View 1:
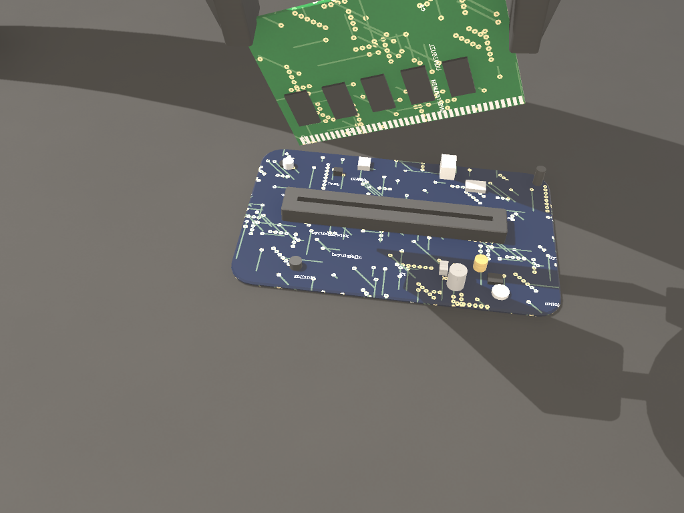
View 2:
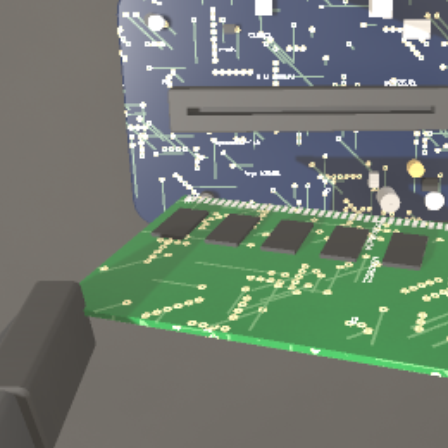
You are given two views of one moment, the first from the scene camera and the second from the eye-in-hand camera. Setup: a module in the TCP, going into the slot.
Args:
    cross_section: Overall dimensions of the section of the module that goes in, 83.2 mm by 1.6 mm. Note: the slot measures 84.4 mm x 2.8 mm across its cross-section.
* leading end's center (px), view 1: (407, 124)
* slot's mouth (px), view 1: (394, 208)
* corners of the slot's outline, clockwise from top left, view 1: (299, 196), (491, 216), (491, 220), (298, 201)
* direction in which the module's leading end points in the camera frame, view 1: [0.32, 0.59, 0.74]
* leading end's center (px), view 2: (329, 213)
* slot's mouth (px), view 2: (312, 110)
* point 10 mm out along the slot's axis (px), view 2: (314, 116)
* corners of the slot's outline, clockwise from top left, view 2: (189, 107), (432, 105), (432, 113), (189, 115)
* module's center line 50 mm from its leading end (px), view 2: (261, 322)
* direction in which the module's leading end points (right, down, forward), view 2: [0.27, -0.38, 0.88]
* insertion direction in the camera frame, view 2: [-0.07, -0.30, 0.95]
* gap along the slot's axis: 57.6 mm
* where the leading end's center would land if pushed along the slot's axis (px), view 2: (315, 157)
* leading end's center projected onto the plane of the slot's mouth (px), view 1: (394, 236)

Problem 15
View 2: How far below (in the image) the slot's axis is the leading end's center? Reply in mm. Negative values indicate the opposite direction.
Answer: 16.5

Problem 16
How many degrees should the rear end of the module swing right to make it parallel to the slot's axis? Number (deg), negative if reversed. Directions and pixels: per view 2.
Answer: 20

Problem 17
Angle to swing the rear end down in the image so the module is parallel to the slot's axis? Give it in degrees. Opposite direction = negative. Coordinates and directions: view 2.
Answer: -6
